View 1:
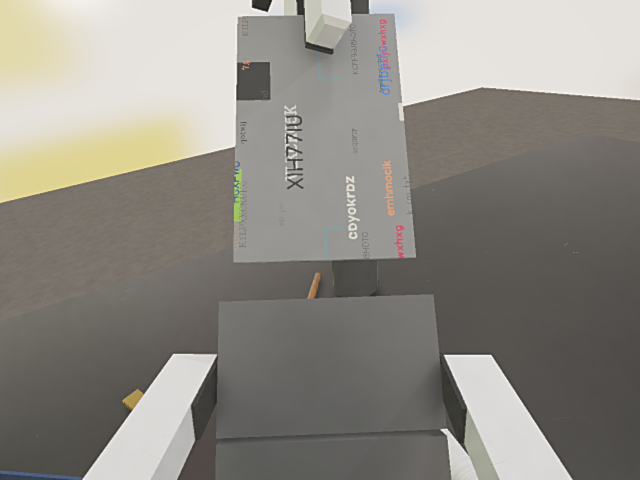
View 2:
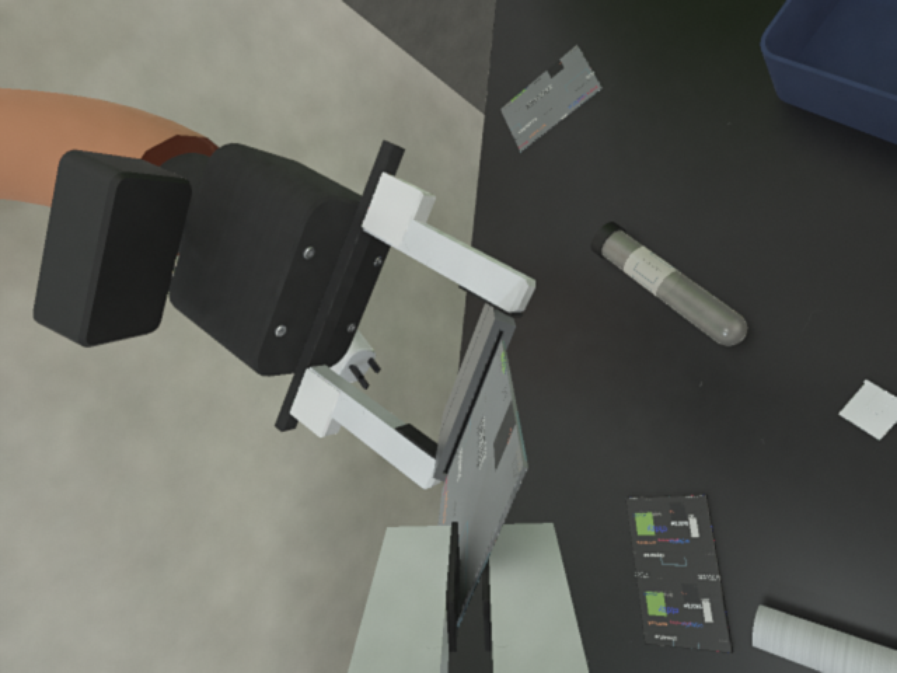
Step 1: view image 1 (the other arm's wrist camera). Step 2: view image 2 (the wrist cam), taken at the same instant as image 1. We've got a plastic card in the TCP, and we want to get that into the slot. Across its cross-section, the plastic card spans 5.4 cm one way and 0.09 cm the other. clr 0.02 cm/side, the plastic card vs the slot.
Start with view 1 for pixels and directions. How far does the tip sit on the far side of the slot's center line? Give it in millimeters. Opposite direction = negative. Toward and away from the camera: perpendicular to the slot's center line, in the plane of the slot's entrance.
-0.1

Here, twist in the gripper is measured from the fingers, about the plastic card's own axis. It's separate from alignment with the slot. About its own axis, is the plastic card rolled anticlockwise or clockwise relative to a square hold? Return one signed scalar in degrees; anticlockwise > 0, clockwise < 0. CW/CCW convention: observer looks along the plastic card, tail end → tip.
-23

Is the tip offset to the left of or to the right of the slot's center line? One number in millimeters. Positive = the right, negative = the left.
0.1
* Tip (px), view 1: (325, 260)
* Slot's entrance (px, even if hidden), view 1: (326, 299)
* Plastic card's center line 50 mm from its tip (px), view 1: (319, 109)
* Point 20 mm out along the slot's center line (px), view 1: (323, 232)
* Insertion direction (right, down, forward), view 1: [0.04, 0.97, -0.23]
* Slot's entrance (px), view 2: (472, 404)
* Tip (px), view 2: (472, 417)
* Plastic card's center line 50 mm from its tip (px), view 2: (470, 496)
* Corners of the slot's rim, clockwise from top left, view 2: (498, 333), (502, 334), (448, 472), (444, 470)
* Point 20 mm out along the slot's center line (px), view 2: (472, 427)
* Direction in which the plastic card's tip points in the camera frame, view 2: [0.05, -0.24, 0.97]
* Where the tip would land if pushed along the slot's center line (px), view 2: (472, 405)
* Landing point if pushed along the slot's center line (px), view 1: (326, 299)

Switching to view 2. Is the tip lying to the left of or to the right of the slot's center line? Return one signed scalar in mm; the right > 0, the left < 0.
-0.1
